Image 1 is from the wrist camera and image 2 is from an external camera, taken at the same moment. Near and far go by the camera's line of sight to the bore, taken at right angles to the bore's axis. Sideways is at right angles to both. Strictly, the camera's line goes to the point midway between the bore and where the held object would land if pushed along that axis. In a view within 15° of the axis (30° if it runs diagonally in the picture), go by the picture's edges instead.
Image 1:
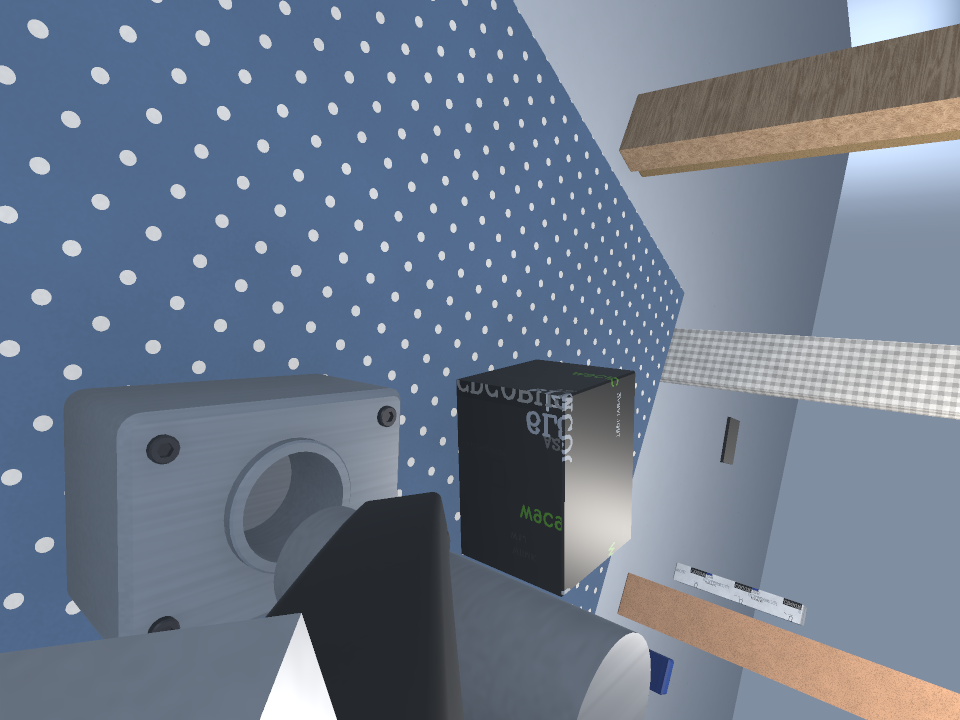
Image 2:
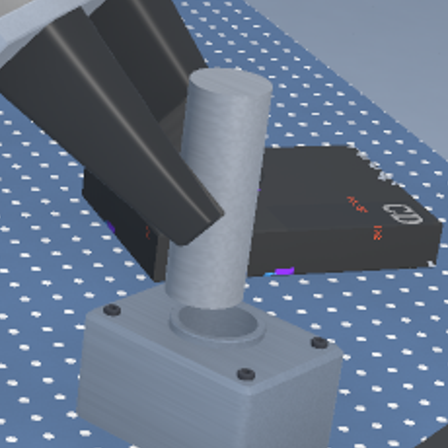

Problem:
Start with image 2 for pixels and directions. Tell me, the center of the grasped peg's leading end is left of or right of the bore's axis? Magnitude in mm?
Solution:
Left, 4 mm
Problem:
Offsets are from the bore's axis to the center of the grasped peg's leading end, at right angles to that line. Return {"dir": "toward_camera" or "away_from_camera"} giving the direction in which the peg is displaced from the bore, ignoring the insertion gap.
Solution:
{"dir": "toward_camera"}
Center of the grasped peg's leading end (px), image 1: (326, 562)
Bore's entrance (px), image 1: (296, 506)
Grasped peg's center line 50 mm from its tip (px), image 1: (587, 709)
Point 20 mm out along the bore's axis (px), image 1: (367, 540)
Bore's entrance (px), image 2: (218, 319)
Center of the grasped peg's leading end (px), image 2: (203, 292)
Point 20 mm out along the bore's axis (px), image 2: (228, 244)
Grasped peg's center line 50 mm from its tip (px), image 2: (229, 94)
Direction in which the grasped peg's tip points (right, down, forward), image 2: [-0.12, 0.87, 0.48]
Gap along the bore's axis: 9 mm
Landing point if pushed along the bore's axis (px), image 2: (199, 327)
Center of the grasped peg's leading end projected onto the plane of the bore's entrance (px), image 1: (296, 545)
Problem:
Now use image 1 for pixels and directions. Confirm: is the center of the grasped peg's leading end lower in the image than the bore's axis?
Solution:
Yes
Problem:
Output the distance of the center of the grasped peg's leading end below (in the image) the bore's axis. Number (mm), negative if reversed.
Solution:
6
